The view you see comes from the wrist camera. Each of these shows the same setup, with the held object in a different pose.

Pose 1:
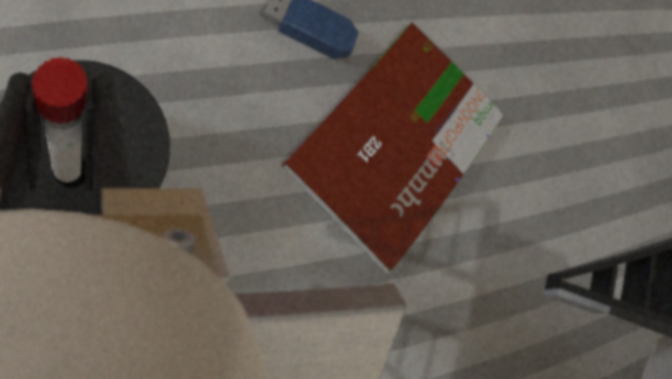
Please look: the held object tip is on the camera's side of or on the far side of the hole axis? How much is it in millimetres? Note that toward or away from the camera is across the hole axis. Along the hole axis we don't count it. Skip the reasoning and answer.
1.1 mm to the far side
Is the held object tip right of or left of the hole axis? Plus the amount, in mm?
1.5 mm left
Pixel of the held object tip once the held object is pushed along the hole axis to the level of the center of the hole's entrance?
(67, 168)
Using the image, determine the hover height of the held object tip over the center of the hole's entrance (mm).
0.1

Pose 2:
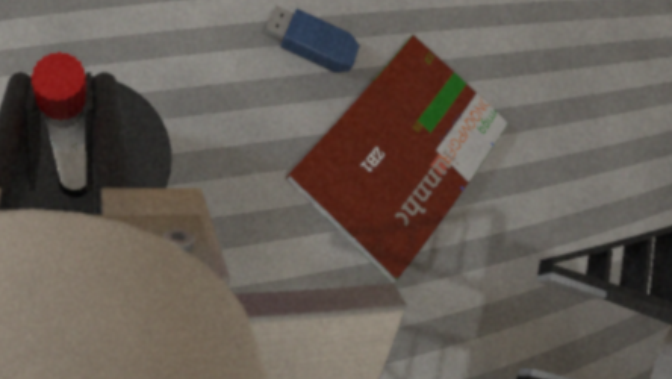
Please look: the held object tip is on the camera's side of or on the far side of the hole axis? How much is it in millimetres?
0.1 mm to the camera's side
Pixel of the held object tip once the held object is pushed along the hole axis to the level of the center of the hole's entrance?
(75, 182)
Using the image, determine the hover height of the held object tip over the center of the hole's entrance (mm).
6.8

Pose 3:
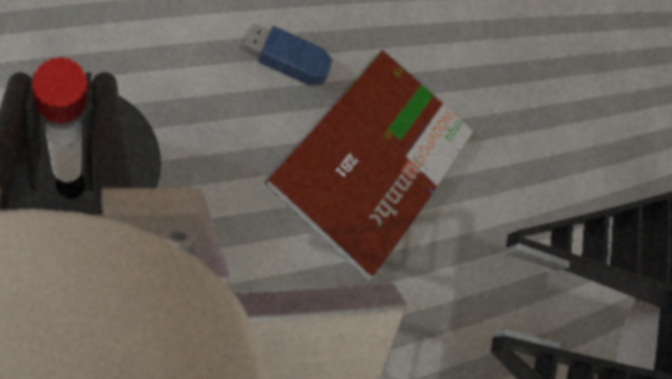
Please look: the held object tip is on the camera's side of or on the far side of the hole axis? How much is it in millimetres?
1.4 mm to the camera's side
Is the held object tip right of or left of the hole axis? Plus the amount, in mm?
1.3 mm left
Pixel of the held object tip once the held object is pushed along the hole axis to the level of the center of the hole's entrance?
(67, 187)
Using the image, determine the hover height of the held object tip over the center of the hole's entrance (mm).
19.0

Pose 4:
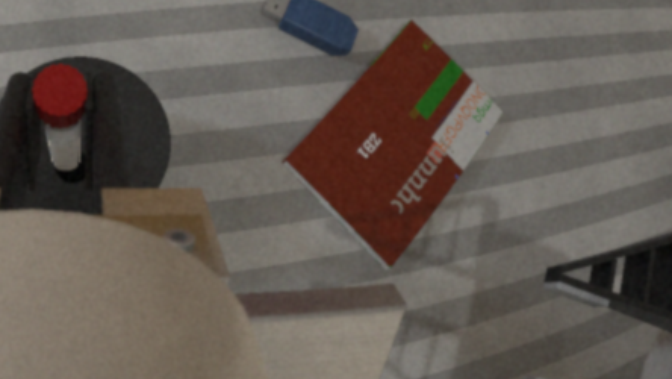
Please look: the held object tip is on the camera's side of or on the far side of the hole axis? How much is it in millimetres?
3.5 mm to the far side
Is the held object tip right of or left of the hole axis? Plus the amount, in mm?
2.1 mm left
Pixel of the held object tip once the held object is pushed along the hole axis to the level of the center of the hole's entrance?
(66, 157)
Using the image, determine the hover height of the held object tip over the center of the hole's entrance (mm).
0.5

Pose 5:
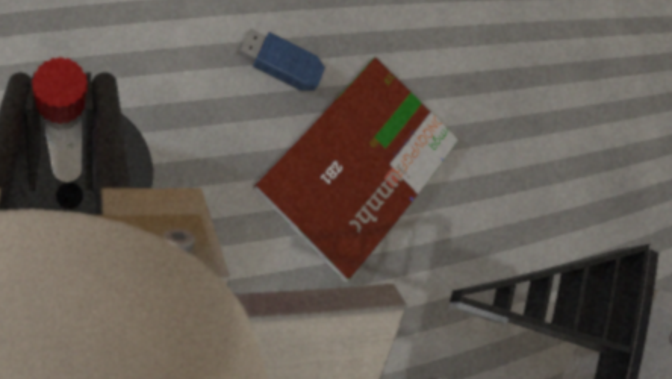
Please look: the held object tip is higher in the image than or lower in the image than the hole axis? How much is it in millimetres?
0.0 mm
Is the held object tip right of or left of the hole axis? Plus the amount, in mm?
0.0 mm
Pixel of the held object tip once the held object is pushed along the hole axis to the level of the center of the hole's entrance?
(69, 195)
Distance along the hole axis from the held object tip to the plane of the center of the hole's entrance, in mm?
Hard to tell when looking along the axis: about 36 to 62 mm. A side view would help.

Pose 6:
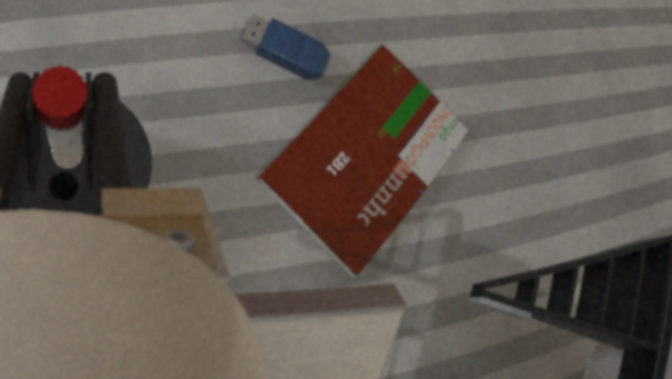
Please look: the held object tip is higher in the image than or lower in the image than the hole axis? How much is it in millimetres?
4.2 mm higher
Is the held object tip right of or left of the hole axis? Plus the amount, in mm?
2.0 mm right
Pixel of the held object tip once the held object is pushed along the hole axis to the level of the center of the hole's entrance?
(69, 174)
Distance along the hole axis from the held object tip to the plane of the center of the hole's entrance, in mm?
Hard to tell when looking along the axis: about 22 to 47 mm. A side view would help.

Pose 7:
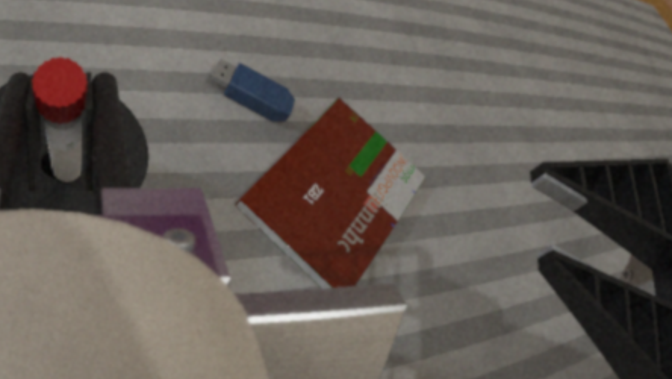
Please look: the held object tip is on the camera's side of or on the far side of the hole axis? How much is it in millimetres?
1.4 mm to the camera's side
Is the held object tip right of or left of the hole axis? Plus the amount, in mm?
3.7 mm right
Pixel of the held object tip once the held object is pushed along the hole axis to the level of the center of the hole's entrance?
(66, 170)
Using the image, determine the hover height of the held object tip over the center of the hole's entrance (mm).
1.8

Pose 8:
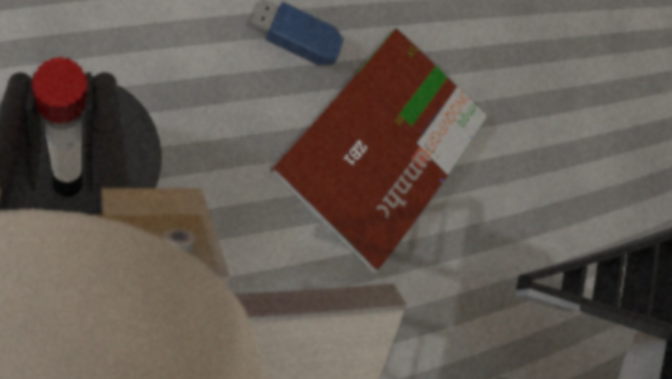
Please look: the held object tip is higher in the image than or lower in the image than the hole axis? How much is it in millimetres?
1.9 mm higher
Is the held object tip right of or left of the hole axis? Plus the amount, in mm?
0.0 mm
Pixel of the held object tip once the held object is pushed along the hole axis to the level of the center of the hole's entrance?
(67, 176)
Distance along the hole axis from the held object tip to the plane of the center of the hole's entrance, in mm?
Hard to tell when looking along the axis: about 6 to 30 mm. A side view would help.
